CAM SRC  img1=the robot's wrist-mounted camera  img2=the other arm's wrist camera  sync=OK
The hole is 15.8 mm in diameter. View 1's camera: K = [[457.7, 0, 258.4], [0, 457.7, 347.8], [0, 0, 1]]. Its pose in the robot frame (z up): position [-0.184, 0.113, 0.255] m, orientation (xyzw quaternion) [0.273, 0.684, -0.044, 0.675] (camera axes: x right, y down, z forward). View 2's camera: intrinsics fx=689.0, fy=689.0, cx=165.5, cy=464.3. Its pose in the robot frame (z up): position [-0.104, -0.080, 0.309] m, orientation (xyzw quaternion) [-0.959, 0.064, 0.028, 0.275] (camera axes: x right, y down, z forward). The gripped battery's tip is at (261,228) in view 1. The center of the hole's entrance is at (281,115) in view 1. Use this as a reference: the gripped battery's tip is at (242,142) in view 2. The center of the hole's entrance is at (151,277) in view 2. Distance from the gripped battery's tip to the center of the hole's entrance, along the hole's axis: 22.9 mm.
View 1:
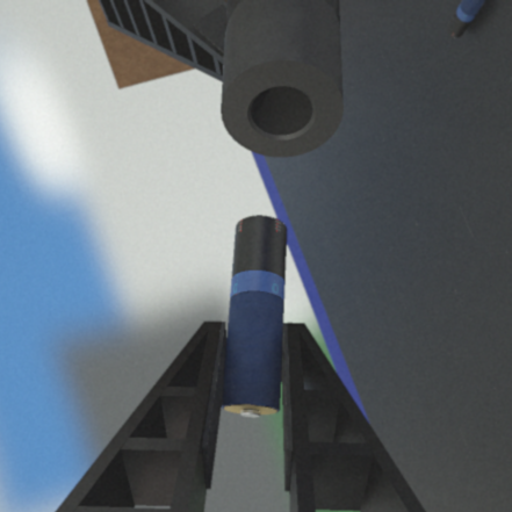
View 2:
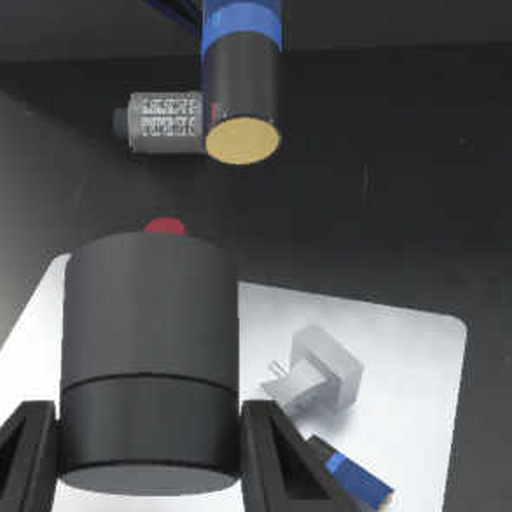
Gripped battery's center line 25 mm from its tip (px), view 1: (256,313)
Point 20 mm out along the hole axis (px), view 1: (280,181)
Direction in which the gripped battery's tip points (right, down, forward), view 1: [0.05, -0.95, 0.29]
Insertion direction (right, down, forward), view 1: [0.02, -0.95, 0.30]
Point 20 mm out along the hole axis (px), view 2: (153,177)
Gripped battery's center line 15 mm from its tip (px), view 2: (241,67)
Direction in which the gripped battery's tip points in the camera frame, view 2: [-0.01, 0.99, -0.17]
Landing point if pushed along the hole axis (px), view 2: (243,261)
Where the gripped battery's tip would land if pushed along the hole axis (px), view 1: (263,159)

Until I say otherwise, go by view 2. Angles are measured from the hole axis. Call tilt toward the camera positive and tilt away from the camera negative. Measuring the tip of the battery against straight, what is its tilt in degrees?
-2°

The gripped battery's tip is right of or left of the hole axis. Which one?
Right

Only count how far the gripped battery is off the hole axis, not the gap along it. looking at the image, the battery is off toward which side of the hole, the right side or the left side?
the right side

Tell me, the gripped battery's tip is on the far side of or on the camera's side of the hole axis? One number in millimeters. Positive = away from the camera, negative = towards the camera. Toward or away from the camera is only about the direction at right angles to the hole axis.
-5.6

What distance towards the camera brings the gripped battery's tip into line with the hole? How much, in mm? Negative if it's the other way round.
-5.6
